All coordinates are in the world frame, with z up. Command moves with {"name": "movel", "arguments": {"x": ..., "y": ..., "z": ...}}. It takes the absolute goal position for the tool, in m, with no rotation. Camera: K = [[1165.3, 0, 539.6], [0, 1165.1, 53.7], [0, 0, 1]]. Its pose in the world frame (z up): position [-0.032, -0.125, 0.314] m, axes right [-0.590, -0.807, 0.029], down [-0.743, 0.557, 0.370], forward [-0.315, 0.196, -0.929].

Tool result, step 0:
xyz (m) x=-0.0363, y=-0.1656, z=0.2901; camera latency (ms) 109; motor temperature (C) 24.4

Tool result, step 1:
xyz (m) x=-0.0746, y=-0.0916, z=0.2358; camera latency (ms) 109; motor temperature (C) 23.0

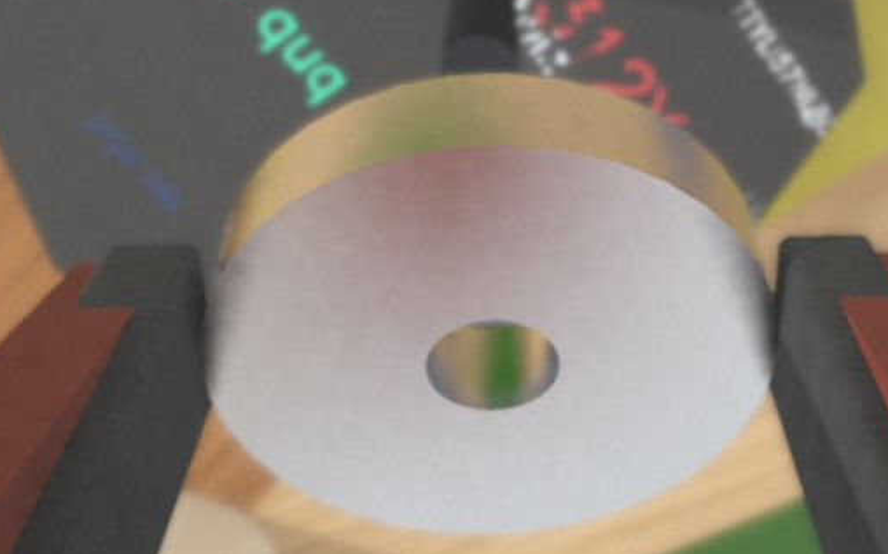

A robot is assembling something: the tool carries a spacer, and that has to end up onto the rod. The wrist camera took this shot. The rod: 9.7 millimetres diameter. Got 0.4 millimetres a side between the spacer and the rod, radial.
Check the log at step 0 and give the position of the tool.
x=-0.0363, y=-0.1656, z=0.2901

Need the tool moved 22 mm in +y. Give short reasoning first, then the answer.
Now at x=-0.0746, y=-0.0916, z=0.2358
Move by x=0.0000, y=0.0220, z=0.0000
x: -0.0746 + 0.0000 = -0.0746
y: -0.0916 + 0.0220 = -0.0696
z: 0.2358 + 0.0000 = 0.2358
Answer: {"name": "movel", "arguments": {"x": -0.0746, "y": -0.0696, "z": 0.2358}}

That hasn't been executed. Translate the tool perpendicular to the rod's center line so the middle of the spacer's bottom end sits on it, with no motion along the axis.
{"name": "movel", "arguments": {"x": -0.0736, "y": -0.0900, "z": 0.2358}}
